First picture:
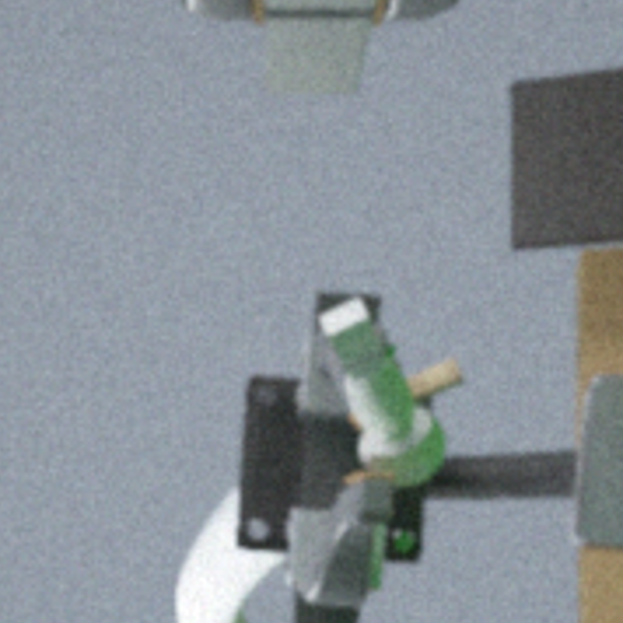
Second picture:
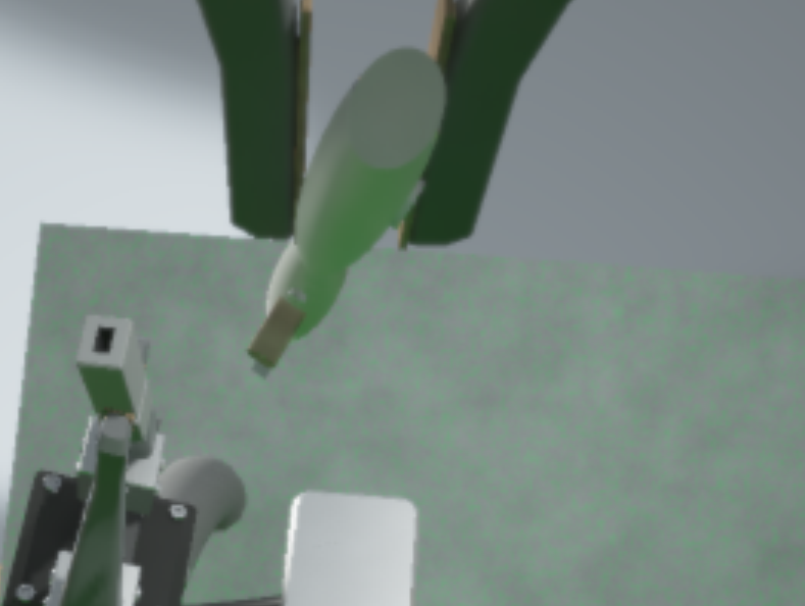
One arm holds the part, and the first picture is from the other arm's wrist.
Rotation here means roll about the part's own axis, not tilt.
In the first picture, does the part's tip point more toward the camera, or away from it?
toward
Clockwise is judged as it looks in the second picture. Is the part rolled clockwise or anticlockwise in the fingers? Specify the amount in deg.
28° clockwise
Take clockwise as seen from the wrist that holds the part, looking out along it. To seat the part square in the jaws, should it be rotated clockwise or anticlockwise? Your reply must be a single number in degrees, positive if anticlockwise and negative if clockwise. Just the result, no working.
28
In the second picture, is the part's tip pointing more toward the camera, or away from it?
away
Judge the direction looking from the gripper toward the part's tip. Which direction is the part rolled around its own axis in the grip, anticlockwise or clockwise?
clockwise
